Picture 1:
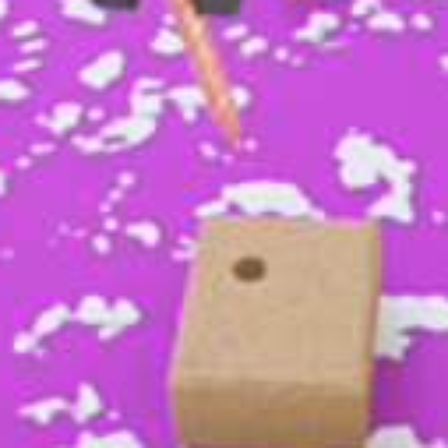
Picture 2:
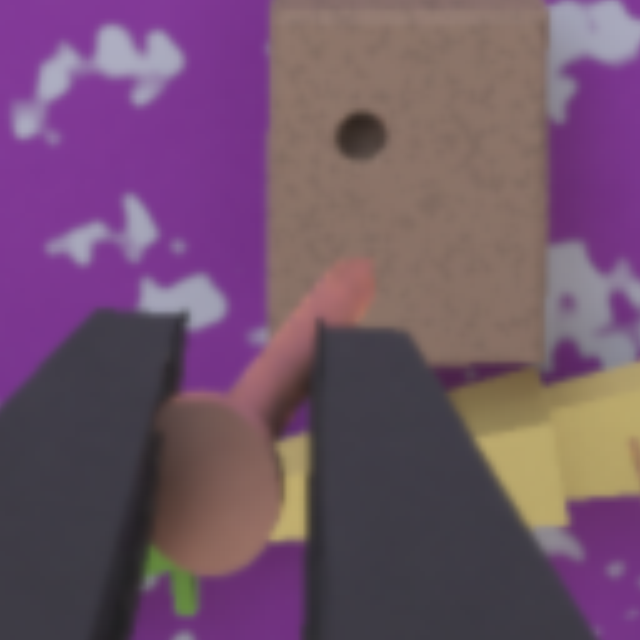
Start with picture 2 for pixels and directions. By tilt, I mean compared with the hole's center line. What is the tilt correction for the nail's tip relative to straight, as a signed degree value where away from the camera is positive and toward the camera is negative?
-9°
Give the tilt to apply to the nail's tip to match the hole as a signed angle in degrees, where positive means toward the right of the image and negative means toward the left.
-16°
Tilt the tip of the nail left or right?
Left
